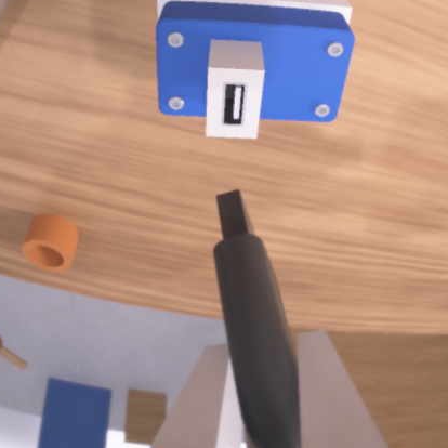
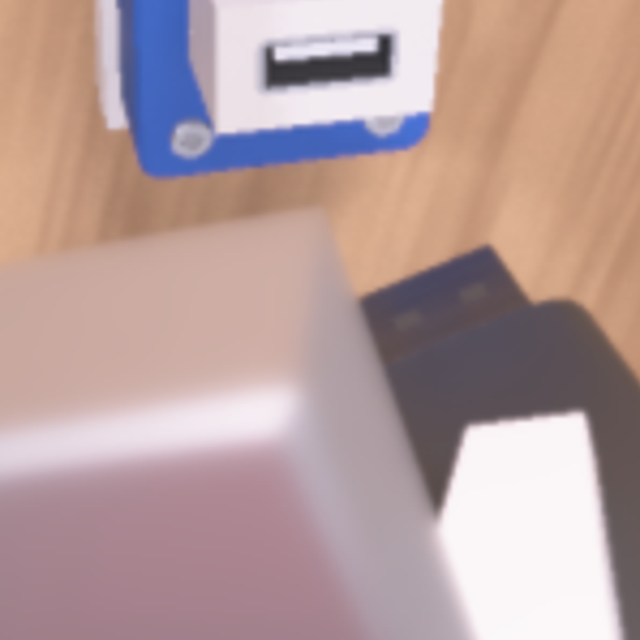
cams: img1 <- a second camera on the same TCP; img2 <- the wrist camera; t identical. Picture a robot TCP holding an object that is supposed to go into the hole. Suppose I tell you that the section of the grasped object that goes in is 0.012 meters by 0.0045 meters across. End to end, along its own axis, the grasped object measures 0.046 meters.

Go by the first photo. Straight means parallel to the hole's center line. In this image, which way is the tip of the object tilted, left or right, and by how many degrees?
Left, 8 degrees
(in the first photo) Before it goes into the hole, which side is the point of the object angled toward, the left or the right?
It's angled toward the left.
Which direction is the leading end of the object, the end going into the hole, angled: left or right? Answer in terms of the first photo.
left
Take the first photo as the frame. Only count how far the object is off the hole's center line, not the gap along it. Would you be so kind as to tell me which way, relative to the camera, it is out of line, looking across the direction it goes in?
Toward the camera
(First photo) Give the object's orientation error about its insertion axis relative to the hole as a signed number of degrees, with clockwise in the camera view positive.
-18°
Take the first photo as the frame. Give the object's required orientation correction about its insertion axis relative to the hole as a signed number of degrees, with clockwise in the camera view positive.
18°
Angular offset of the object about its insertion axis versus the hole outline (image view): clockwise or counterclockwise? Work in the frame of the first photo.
counterclockwise
